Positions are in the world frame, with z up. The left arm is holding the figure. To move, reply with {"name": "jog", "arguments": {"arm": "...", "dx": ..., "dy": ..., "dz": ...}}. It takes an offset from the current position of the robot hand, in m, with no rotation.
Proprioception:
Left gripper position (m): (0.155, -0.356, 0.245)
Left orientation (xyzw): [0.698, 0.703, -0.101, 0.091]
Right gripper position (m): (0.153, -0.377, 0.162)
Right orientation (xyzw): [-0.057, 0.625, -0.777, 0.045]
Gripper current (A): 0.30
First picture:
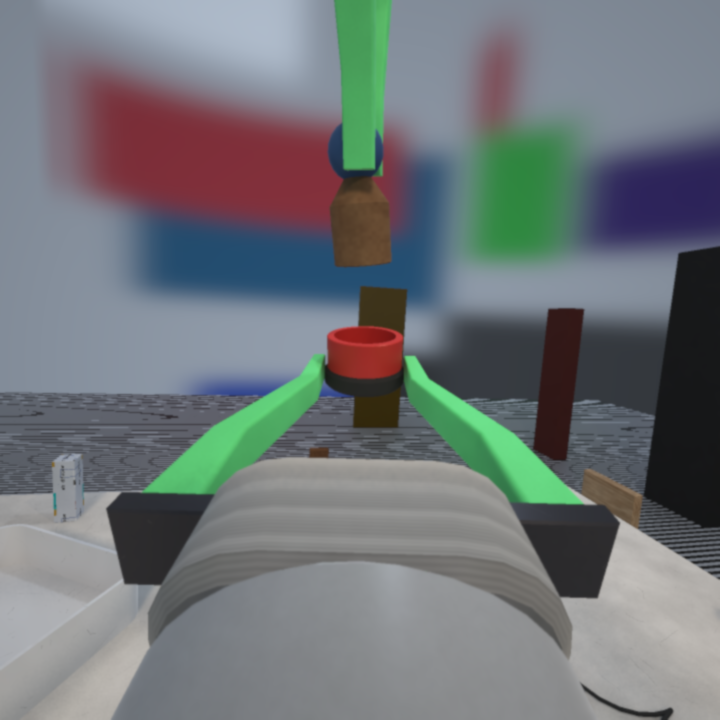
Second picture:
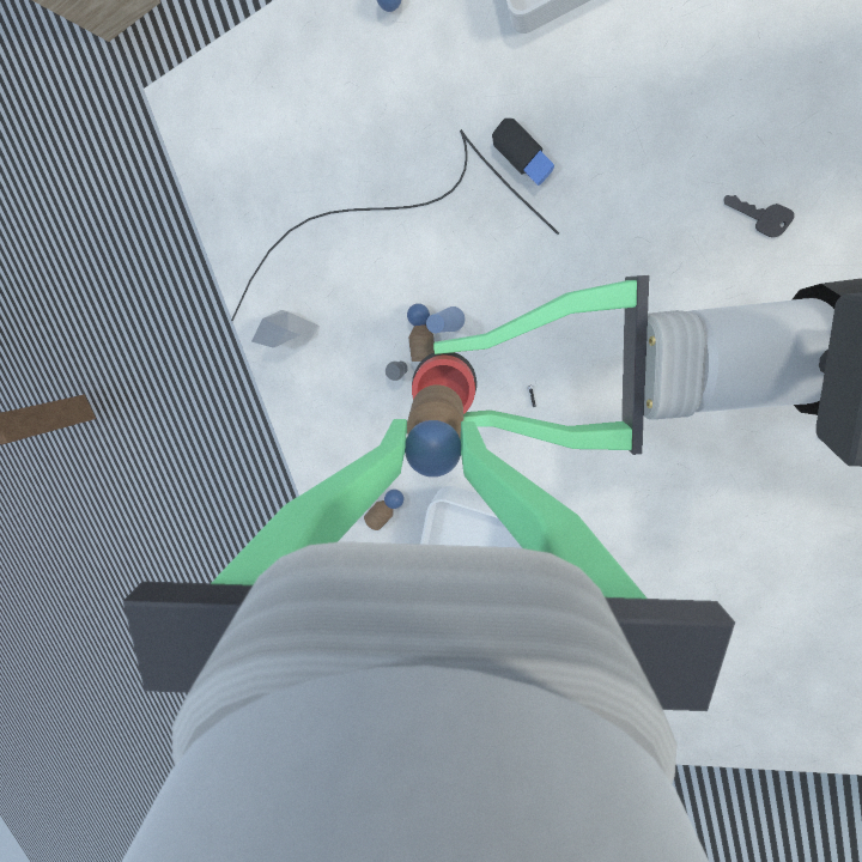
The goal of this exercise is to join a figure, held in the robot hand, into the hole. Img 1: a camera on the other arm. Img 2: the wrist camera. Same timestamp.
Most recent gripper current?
0.30 A
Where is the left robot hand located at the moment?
(0.155, -0.356, 0.245)
